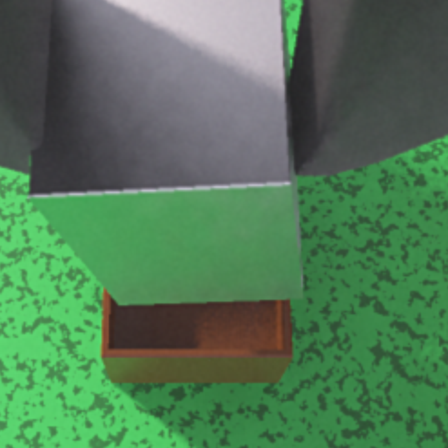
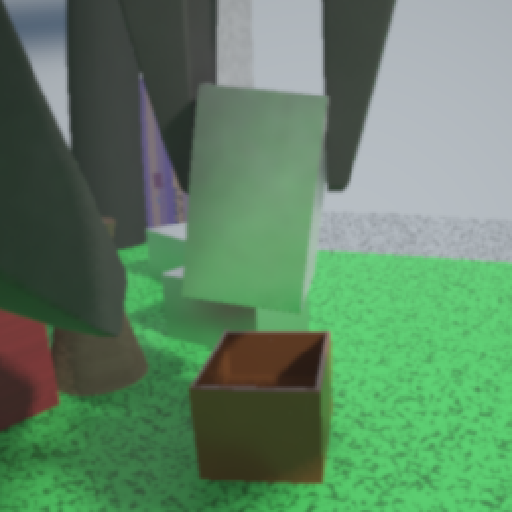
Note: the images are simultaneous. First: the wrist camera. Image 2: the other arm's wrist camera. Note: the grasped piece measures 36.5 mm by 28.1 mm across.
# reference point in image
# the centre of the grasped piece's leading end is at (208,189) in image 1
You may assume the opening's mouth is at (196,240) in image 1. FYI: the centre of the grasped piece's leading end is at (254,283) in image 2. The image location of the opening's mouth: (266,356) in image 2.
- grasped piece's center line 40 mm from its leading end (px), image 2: (270,128)
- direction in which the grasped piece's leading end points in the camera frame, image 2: [-0.12, 0.94, 0.31]
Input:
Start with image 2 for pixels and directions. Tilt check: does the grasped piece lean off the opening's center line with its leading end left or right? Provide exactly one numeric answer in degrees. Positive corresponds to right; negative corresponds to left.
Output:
-8
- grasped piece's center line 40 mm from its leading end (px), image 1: (170,76)
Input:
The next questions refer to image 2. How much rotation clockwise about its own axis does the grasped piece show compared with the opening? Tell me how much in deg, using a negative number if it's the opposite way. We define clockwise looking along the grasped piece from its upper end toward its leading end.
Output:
0
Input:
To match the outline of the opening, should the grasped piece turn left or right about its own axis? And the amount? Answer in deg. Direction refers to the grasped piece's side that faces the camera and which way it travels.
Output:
0 degrees
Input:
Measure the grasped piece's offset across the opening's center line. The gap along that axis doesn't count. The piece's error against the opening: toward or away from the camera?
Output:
Toward
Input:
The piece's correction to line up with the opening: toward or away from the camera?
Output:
Away
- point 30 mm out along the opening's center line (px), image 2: (260,248)
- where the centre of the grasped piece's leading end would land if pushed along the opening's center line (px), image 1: (205,229)
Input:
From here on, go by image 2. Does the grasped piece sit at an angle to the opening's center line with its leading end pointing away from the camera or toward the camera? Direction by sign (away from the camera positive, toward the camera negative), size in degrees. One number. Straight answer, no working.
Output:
2
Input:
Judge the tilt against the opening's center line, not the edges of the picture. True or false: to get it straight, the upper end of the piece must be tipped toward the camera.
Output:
False
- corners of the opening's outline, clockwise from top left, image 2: (227,331), (326,332), (315,388), (194,385)
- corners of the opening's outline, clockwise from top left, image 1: (114,141), (276,141), (285,349), (108,349)
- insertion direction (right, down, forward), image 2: [0.02, 0.96, 0.29]
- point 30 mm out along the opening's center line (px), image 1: (199,181)
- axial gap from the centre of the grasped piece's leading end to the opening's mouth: 21.2 mm
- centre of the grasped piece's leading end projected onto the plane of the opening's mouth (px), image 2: (258,359)
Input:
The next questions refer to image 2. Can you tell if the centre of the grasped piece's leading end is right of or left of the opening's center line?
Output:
left
